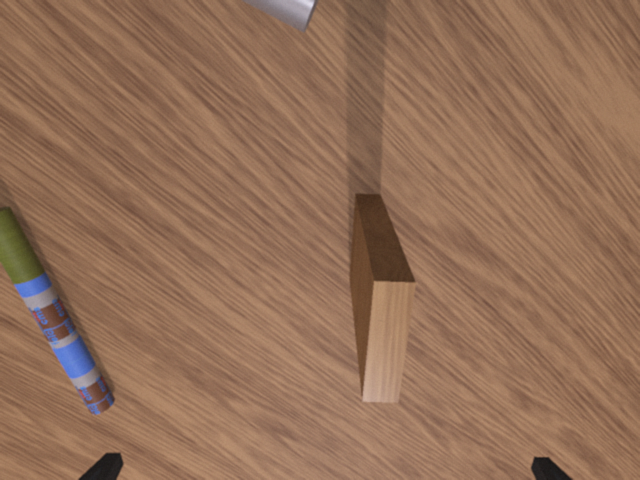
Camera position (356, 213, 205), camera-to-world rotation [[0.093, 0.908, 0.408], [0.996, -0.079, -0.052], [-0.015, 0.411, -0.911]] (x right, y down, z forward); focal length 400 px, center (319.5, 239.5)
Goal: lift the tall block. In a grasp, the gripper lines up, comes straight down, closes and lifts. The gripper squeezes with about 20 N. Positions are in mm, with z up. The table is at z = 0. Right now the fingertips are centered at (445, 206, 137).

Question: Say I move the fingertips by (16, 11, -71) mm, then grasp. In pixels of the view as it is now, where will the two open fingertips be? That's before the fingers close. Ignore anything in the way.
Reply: (234, 330) and (474, 331)

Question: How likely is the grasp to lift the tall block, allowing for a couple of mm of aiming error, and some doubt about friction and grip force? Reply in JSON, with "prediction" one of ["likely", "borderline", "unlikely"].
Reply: {"prediction": "likely"}

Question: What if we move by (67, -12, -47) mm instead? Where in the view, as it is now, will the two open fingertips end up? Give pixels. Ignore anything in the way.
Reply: (192, 467) and (430, 469)
